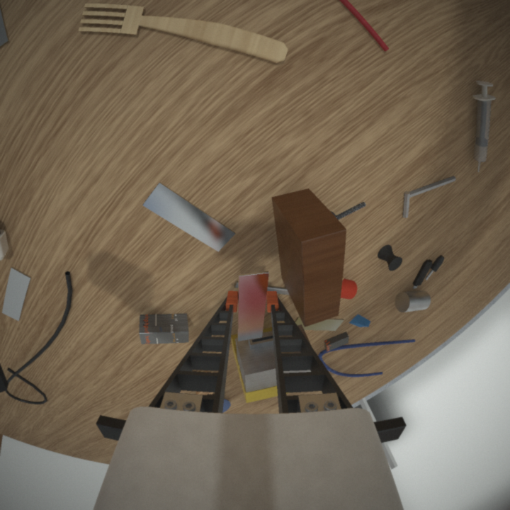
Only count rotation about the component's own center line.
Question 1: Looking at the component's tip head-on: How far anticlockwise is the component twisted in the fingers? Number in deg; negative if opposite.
-14
